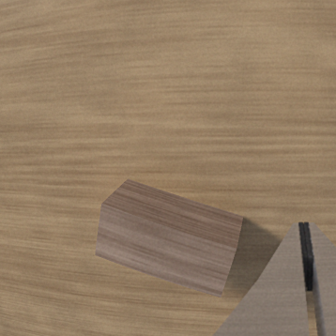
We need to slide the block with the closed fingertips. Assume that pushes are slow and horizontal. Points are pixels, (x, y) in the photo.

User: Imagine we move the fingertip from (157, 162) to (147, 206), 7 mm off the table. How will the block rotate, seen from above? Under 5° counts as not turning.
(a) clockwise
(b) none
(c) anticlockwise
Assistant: c
